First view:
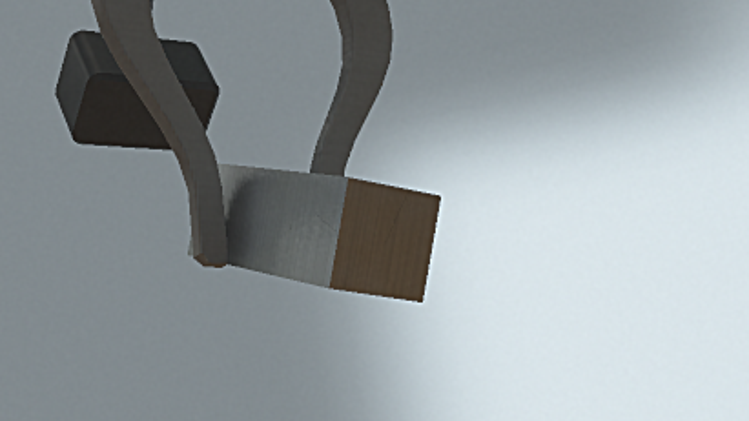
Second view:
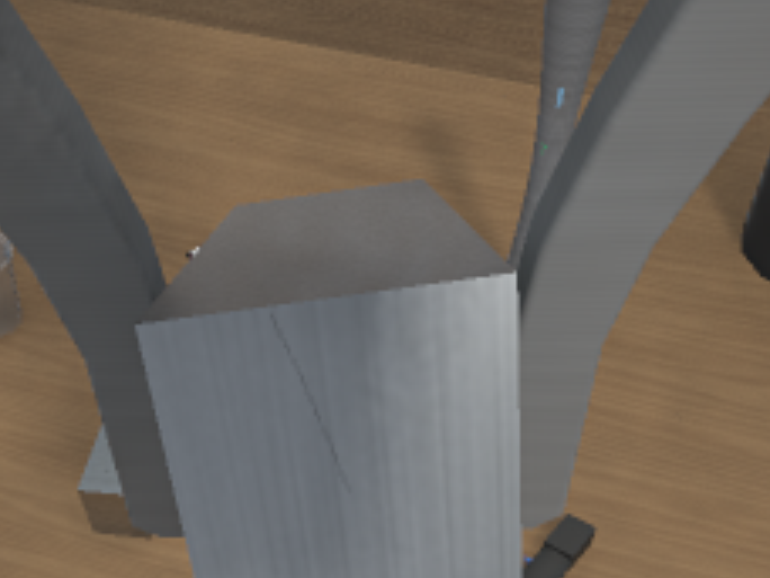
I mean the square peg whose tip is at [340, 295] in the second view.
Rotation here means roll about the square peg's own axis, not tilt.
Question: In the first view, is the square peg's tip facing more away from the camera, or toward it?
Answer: Toward
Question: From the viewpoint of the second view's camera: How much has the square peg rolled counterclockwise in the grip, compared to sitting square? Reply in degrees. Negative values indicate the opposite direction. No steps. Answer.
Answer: 6
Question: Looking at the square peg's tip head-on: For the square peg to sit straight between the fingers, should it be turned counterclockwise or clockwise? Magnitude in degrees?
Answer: Counterclockwise, 6°
